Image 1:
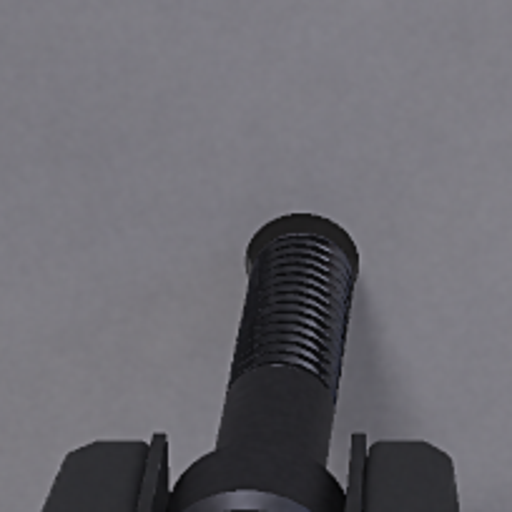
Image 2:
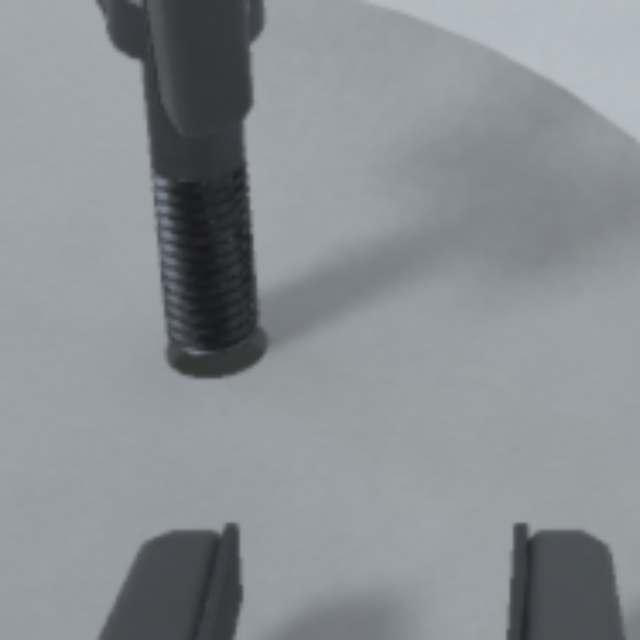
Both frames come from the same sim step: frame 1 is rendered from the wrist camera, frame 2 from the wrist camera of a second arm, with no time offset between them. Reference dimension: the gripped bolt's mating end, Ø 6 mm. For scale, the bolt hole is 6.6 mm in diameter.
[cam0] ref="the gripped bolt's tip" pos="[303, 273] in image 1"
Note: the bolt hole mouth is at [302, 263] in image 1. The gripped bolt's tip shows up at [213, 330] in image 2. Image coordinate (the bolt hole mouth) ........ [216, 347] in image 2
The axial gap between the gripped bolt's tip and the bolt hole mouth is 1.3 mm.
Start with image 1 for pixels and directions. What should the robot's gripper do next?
Swing the gripped bolt's tail end 2° right, pivoting on its tip. Then push it straight in.
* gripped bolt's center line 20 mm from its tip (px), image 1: [265, 489]
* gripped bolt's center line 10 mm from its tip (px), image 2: [202, 199]
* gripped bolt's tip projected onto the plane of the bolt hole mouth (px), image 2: [215, 346]
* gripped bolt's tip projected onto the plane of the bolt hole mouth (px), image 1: [304, 262]
